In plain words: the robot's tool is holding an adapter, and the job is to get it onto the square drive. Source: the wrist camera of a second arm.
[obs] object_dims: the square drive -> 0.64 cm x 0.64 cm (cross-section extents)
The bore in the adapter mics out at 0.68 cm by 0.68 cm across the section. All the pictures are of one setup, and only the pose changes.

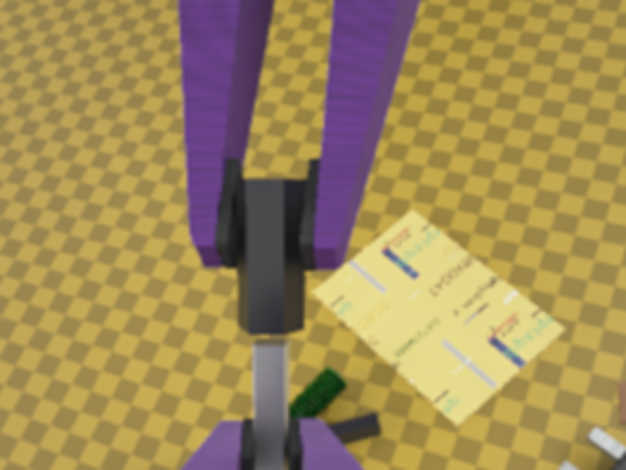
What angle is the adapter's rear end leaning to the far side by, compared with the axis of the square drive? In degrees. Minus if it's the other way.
0.0
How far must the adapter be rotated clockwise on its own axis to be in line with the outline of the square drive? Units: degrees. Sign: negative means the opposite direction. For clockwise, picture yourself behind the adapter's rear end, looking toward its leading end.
0.0
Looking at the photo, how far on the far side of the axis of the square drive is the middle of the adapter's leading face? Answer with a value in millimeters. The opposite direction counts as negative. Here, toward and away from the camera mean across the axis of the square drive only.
0

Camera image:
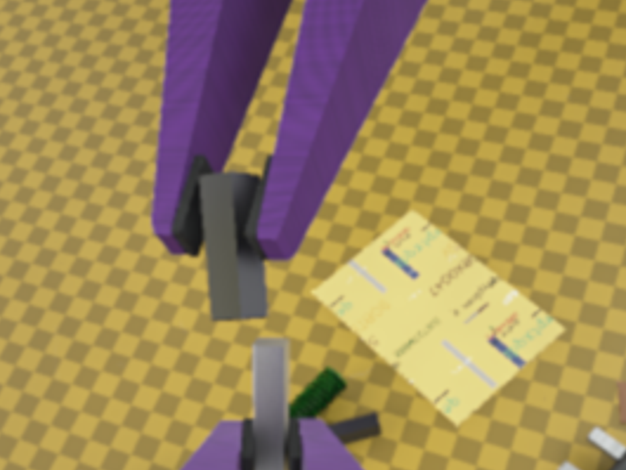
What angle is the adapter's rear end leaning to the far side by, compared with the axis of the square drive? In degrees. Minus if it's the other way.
11.1
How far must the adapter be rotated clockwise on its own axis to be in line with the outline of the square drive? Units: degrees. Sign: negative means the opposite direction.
-12.3
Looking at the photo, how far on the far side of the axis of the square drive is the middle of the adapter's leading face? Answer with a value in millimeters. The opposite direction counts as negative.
7

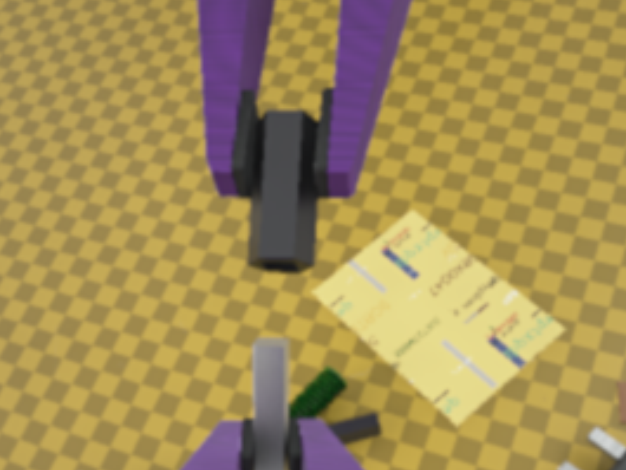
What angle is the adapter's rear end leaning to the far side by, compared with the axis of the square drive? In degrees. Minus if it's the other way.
21.7
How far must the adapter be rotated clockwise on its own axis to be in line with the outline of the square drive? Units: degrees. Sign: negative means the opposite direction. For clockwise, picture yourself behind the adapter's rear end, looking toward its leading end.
0.3
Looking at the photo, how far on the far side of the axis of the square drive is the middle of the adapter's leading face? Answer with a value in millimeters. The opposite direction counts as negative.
3

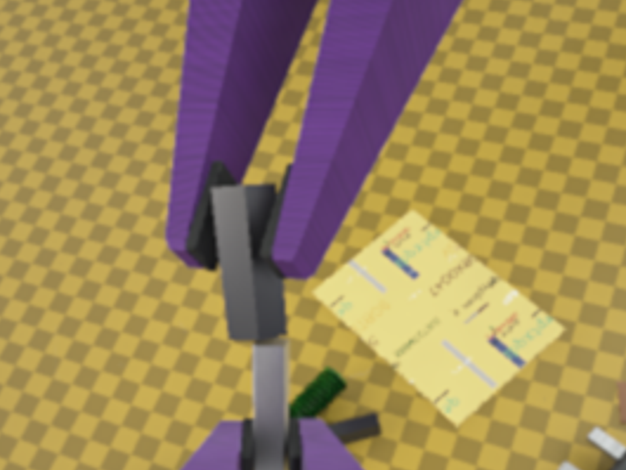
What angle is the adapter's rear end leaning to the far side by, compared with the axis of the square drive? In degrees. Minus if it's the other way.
1.0
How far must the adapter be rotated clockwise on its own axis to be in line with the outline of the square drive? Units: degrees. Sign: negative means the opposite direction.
-17.5
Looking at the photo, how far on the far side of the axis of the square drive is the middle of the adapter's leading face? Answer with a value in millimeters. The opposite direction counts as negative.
0

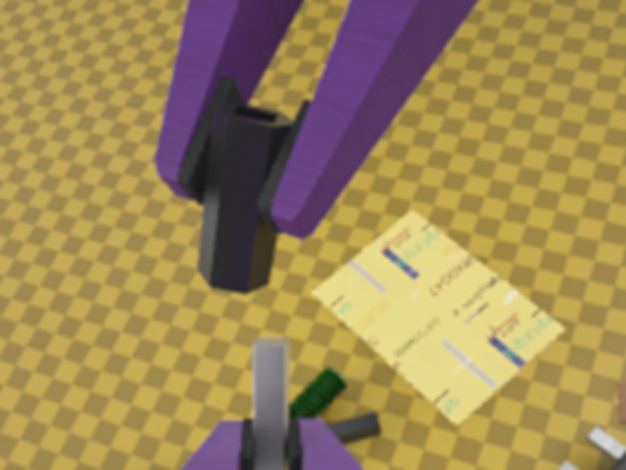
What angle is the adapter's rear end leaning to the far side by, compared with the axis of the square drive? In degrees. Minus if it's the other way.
-16.0
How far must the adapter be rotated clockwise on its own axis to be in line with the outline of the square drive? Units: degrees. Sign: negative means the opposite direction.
5.0
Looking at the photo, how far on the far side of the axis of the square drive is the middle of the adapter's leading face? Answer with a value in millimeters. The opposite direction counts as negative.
-6

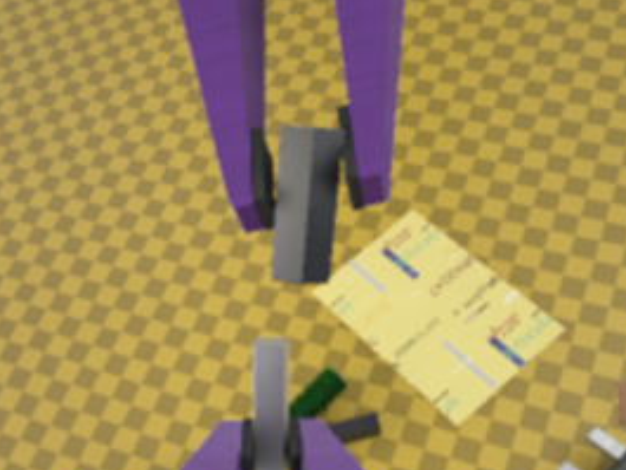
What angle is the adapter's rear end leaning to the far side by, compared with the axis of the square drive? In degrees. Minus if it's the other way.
-0.3
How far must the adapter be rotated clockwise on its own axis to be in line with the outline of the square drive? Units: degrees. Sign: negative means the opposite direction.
-19.6
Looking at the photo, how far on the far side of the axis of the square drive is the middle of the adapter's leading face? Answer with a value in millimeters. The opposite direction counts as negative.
7

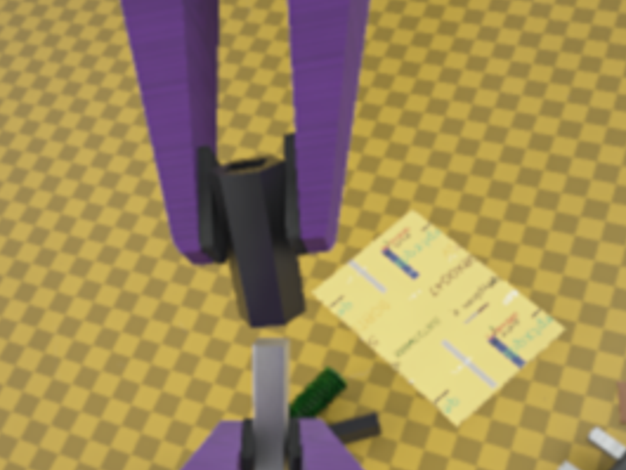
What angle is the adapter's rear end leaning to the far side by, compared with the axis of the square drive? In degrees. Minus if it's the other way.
-11.7
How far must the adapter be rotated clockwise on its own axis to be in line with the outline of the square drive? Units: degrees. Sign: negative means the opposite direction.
0.0
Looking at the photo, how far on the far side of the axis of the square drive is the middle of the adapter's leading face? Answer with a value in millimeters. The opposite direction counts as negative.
-1

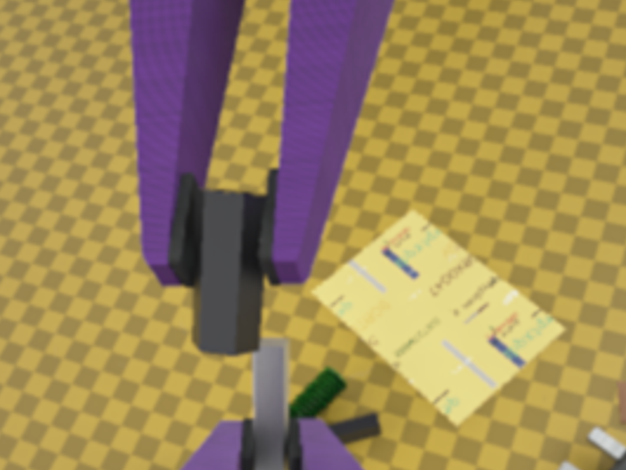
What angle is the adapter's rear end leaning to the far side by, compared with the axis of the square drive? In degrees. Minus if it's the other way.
-0.4
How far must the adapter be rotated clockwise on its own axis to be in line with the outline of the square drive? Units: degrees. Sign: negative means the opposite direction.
-2.0
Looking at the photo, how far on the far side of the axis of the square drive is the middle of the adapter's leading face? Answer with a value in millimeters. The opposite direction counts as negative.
-6
